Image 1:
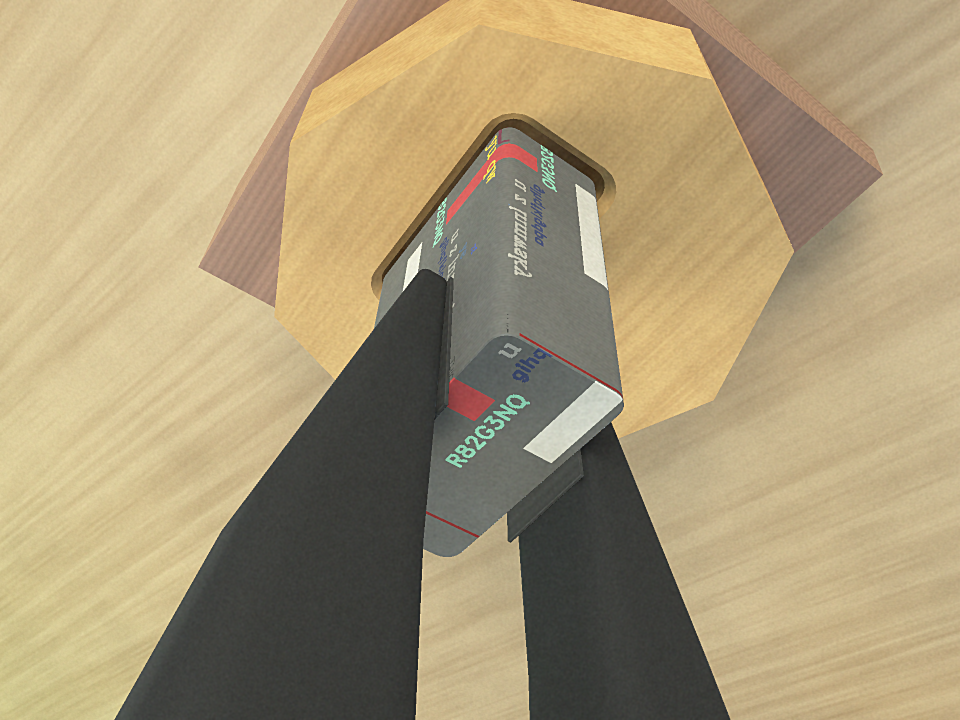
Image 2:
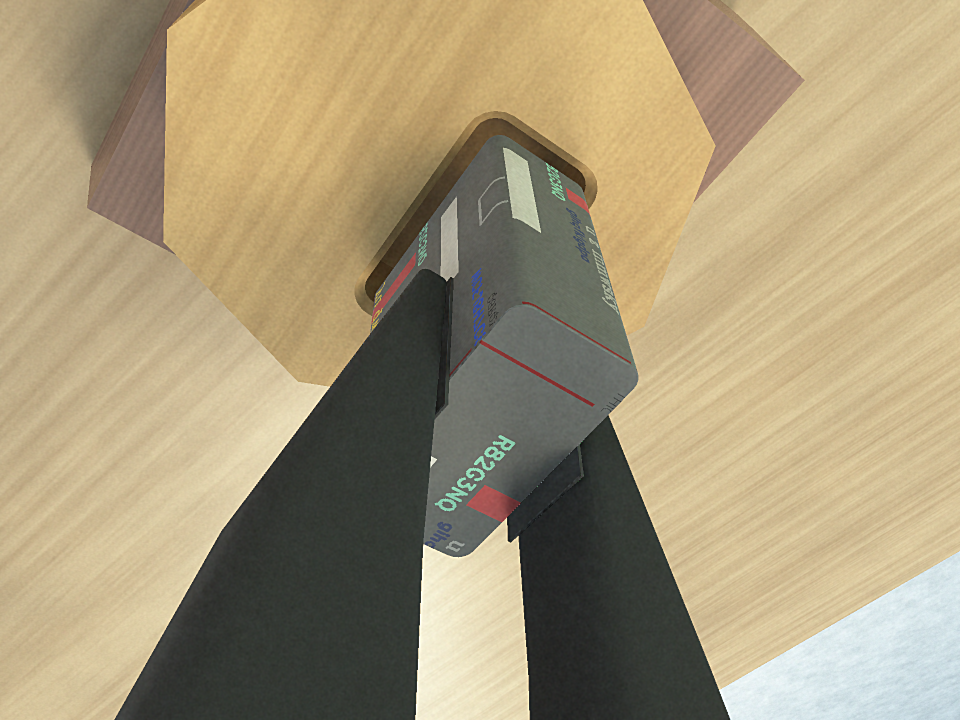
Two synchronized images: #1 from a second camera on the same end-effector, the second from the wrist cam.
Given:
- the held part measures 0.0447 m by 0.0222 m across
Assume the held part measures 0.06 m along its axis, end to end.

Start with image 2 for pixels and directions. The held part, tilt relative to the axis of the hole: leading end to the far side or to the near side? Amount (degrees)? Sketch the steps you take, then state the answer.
Leading end at (475, 248)
50 mm back along its center line: (484, 404)
If it were straight, that would be at (483, 405)
The difference has a component of 1.3 px to the near side
At about 5.13 px/mm, that's 1.3 / 5.13 = 0.3 mm
Its tail end leans asin(0.3 / 50) = 0° that way
So: 0°

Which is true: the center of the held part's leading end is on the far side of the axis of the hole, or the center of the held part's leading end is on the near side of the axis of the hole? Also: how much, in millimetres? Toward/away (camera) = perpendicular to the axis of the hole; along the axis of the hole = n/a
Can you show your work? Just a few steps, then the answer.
Image 2: leading end at (475, 248), hole at (471, 243)
Image 1: leading end at (484, 237), hole at (488, 241)
Let g be the gap along the axis, d the offset away from image 2's camera, and s the offset to the right in image 2
s ≈ 0.7 mm
In image 2 it looks 1.0 mm out along the axis: 0.47 g + 0.88 d = 1.0
In image 1 it looks -0.6 mm out along the axis: 0.54 g - 0.84 d + 0.05 s = -0.6
Solving: g = 0.3 mm, d = 1.0 mm
So: 1.0 mm to the far side

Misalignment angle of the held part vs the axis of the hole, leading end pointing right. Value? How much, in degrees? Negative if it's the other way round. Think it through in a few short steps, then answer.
Leading end at (475, 248)
50 mm back along its center line: (484, 404)
If it were straight, that would be at (483, 405)
The difference has a component of 1.3 px right
At about 6.55 px/mm, that's 1.3 / 6.55 = 0.2 mm
Its tail end leans asin(0.2 / 50) = 0° that way
So: 0

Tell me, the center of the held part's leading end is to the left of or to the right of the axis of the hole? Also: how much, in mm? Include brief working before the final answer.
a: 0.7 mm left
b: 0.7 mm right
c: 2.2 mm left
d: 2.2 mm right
Leading end at (475, 248), hole at (471, 243)
Gap along the axis ≈ 0.3 mm
Pushed straight in, it lands at (475, 247)
Its miss has a component of 3.5 px right
Scale that way ≈ 5.03 px/mm
Offset = 3.5 / 5.03 = 0.7 mm
So: b

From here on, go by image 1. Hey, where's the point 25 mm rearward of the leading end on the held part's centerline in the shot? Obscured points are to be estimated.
(480, 314)

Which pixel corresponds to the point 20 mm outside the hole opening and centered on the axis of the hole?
(485, 300)

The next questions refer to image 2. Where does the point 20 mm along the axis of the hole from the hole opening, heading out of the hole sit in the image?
(474, 296)

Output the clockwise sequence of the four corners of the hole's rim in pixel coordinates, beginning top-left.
(489, 112), (596, 185), (456, 353), (356, 298)

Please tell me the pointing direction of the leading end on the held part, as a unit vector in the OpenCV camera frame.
[-0.03, -0.58, 0.82]

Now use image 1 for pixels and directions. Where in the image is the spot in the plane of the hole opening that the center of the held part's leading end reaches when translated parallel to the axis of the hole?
(484, 236)
